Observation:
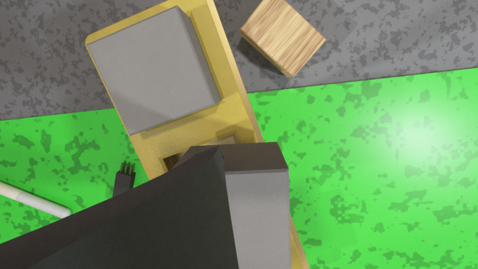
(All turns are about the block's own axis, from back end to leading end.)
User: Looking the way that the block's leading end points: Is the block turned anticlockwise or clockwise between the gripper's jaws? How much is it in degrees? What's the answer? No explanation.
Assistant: 17° clockwise
